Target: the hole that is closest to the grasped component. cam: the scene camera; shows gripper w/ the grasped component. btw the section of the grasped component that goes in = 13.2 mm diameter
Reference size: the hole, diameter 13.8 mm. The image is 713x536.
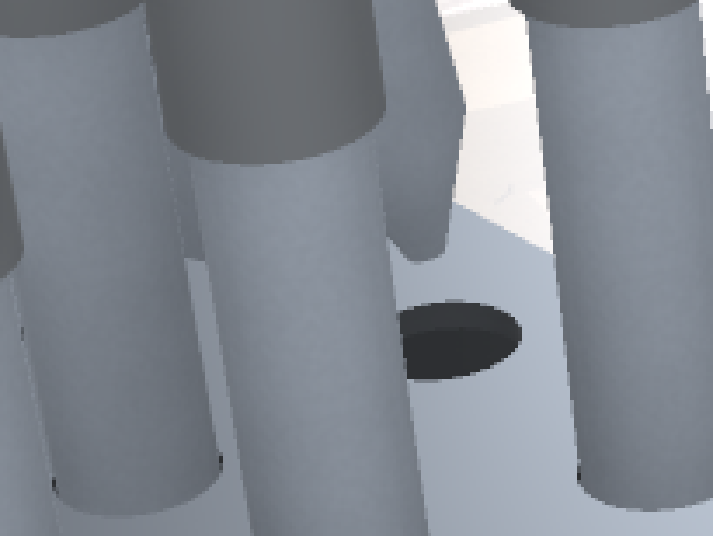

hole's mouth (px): [440, 340]
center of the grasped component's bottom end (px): [426, 252]
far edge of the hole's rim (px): [435, 302]
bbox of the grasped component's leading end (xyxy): [407, 243, 445, 262]
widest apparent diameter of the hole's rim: 163 px
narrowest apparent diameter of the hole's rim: 77 px
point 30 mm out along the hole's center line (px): [396, 15]
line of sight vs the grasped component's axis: 65.5°
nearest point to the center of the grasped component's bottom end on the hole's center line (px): [428, 251]
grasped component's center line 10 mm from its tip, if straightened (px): [411, 144]
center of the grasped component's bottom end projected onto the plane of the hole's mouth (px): [438, 341]

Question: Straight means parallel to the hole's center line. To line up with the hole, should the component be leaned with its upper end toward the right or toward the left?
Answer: Its upper end should be leaned toward the right.

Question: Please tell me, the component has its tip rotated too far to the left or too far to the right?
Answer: Too far to the right.

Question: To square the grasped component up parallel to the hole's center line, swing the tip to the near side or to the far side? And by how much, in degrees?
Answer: far side, 2.4°
